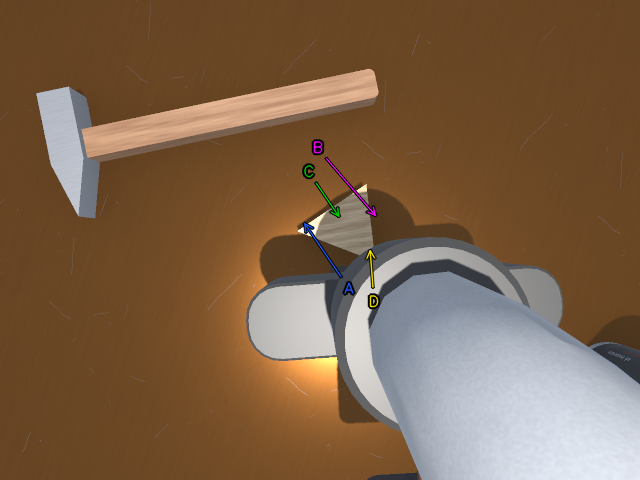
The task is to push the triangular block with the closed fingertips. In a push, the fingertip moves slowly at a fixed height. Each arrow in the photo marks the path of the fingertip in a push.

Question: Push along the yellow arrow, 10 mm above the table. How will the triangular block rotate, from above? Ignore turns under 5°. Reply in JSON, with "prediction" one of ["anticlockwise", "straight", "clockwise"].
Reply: {"prediction": "anticlockwise"}

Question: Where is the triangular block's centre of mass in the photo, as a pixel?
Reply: (345, 226)
